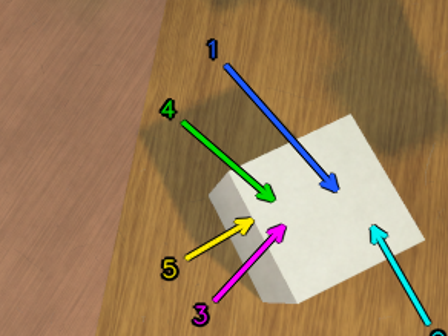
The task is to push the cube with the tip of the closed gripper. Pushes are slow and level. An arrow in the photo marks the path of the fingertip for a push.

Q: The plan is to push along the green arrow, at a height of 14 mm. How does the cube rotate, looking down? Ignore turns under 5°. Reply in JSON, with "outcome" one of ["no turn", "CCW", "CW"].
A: {"outcome": "no turn"}
